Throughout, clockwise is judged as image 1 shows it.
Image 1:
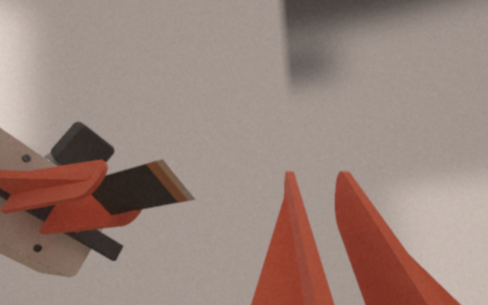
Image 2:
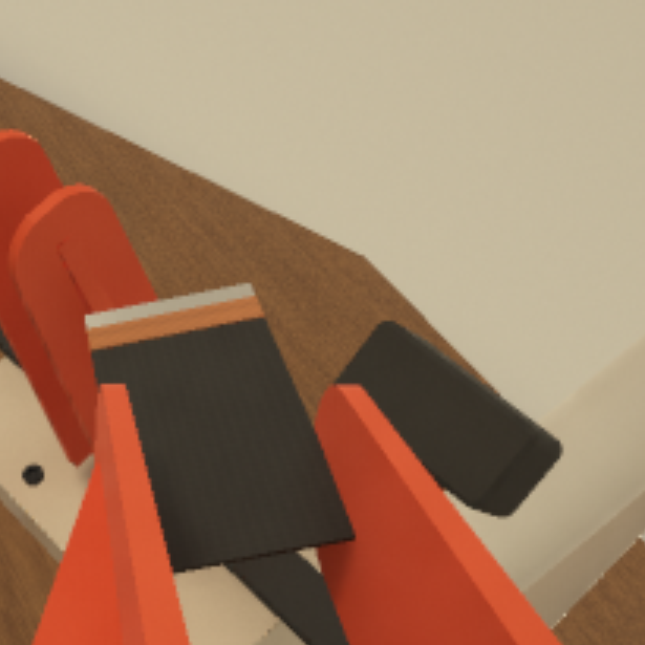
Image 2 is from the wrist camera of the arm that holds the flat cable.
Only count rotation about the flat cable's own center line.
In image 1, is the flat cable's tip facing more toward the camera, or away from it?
Toward
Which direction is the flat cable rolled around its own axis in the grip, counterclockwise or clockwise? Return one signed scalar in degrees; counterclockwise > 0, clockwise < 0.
-12
